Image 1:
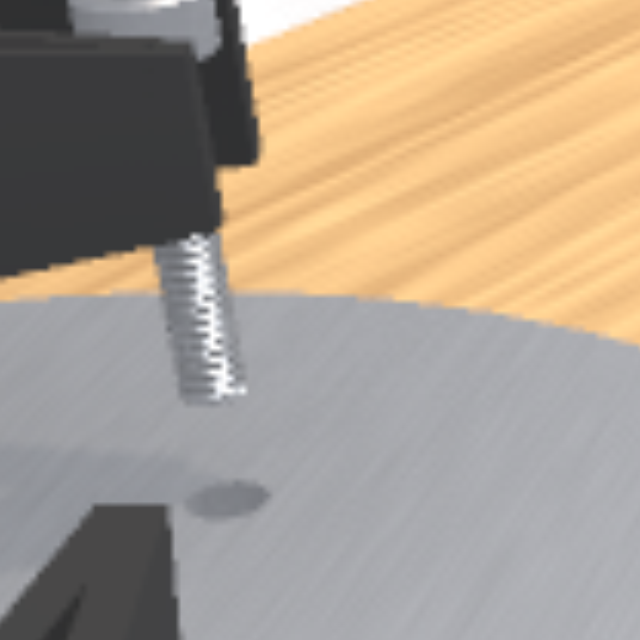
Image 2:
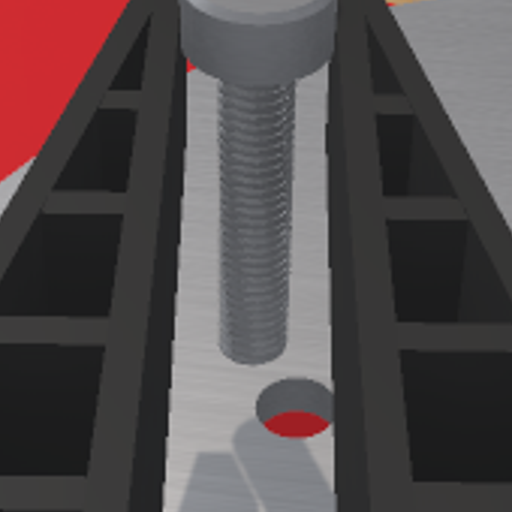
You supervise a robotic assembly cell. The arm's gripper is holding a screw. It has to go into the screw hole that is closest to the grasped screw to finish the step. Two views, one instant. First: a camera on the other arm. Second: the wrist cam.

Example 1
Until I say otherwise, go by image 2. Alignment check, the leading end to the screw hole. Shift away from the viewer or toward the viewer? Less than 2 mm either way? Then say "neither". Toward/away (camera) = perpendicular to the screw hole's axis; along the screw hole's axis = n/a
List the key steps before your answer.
Image 2: leading end at (252, 342), screw hole at (296, 407)
Image 1: leading end at (214, 391), screw hole at (227, 500)
Let g be the gap along the axis, d the offset away from image 2's camera, and s the offset to the right in image 2
s ≈ -3.7 mm
In image 2 it looks 5.4 mm out along the axis: 0.69 g + 0.72 d + 0.01 s = 5.4
In image 1 it looks 9.4 mm out along the axis: 0.9 g - 0.13 d - 0.41 s = 9.4
Solving: g = 8.7 mm, d = -0.7 mm
Final answer: neither

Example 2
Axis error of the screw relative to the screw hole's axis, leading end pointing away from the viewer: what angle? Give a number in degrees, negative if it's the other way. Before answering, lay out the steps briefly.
If it were straight, the screw would be seen about 46° from end-on
It's seen about 46° from end-on
Its upper end leans 46 - 46 = 0°
Final answer: 0
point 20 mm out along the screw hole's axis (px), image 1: (189, 284)
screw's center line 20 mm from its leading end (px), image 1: (173, 173)
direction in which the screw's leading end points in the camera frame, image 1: [0.09, 0.83, 0.55]
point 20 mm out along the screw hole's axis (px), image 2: (296, 233)
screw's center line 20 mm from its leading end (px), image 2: (255, 155)
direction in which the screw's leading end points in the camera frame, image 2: [-0.02, 0.80, 0.59]
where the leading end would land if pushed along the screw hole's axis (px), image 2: (254, 413)
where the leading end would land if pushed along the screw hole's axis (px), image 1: (229, 481)
